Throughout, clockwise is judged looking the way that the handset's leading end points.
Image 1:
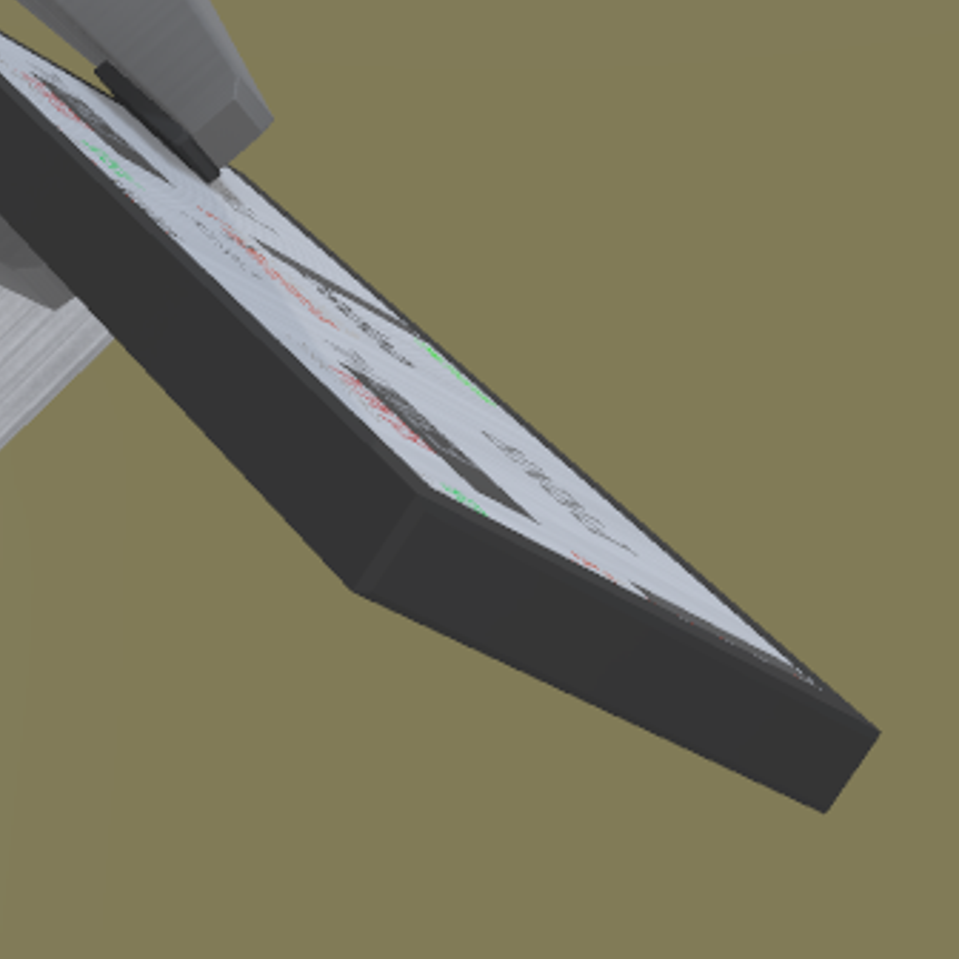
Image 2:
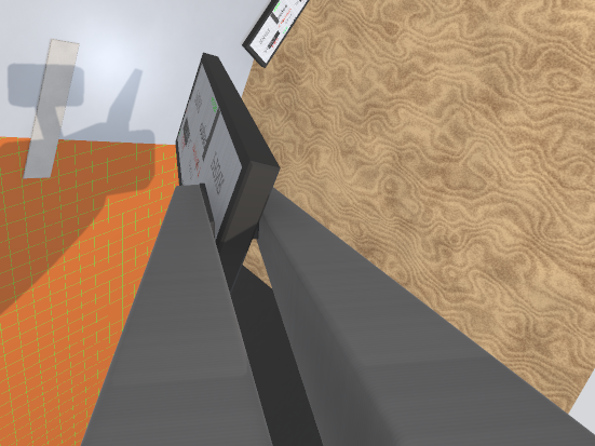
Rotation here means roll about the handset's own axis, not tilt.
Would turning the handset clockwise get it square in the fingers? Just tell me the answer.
no

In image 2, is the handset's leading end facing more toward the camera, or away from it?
away

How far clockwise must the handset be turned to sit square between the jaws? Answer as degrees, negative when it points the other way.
-17.5
